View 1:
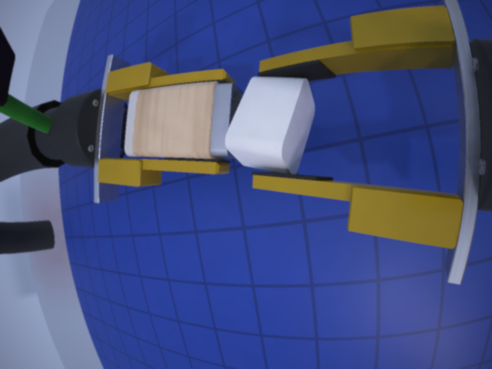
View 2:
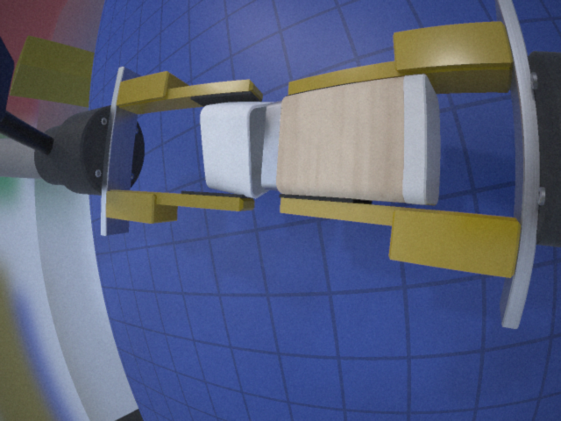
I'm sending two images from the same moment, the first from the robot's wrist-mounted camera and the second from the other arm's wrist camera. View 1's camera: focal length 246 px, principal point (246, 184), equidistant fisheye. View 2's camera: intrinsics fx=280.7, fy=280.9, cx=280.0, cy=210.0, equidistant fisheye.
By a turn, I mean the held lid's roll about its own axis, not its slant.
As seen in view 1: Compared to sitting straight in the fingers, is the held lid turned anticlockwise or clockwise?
Clockwise

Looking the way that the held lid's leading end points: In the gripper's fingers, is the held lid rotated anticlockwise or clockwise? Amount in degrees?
Clockwise, 22 degrees
